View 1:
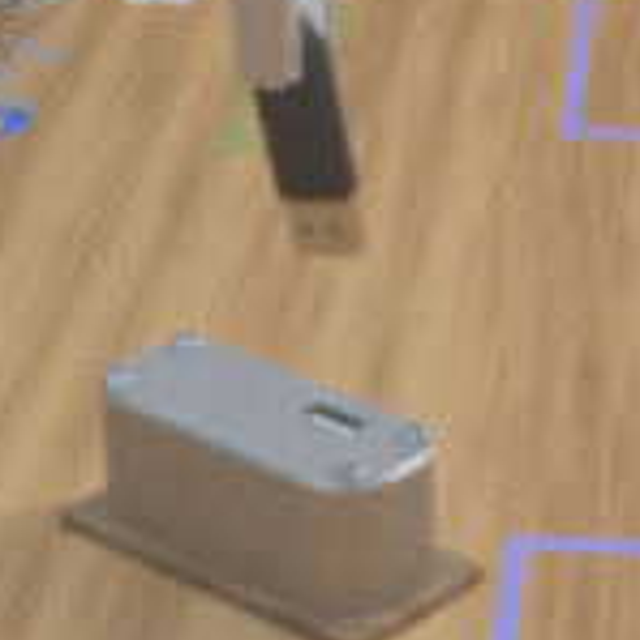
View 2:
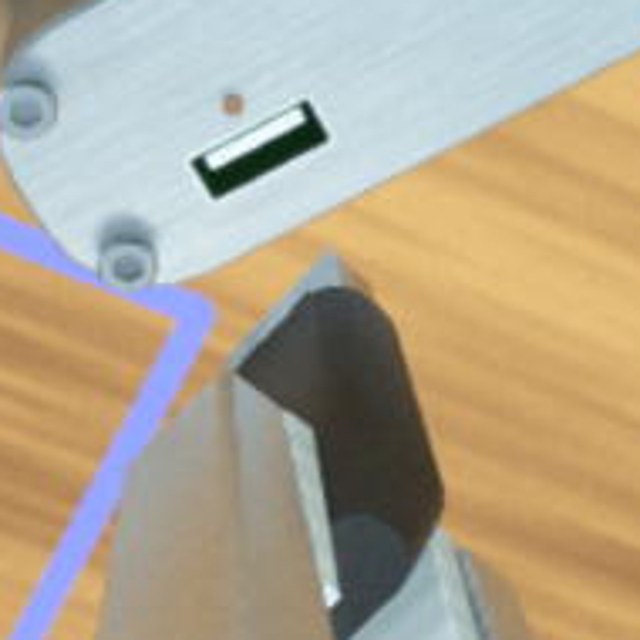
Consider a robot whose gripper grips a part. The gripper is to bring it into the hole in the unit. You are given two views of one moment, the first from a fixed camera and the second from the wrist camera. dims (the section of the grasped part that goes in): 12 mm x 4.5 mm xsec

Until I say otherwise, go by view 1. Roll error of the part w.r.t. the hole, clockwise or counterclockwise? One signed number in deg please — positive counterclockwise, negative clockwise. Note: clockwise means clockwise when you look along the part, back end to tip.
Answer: +19.2
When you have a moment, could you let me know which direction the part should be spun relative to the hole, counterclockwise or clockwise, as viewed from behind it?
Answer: Clockwise
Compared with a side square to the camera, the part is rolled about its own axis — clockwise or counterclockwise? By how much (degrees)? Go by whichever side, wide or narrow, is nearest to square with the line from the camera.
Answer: Hard to tell from this view: somewhere between 41.0 degrees clockwise and 12.0 degrees clockwise. I'd look again from closer, or from another side.
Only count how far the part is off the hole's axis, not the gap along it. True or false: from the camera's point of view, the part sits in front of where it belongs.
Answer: False
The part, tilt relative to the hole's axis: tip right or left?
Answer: Right
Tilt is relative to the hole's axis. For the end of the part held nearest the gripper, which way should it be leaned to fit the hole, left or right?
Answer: right
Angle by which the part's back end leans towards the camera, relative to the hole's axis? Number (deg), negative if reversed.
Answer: +5.9
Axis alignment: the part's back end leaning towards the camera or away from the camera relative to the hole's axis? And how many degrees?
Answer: Towards, 5.9 degrees
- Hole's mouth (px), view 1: [334, 418]
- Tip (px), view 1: [331, 250]
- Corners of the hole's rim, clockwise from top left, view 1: [300, 412], [318, 403], [369, 423], [351, 433]
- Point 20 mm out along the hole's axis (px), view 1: [332, 317]
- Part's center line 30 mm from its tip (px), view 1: [297, 99]
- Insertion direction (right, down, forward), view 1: [-0.02, 0.89, 0.45]
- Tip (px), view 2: [296, 324]
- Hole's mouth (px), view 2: [259, 150]
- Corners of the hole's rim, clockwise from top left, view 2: [188, 160], [307, 97], [331, 139], [213, 201]
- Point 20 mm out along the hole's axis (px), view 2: [274, 246]
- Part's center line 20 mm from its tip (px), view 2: [308, 417]
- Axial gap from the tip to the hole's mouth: 32.4 mm
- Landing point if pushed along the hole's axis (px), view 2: [268, 154]
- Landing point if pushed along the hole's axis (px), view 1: [335, 415]
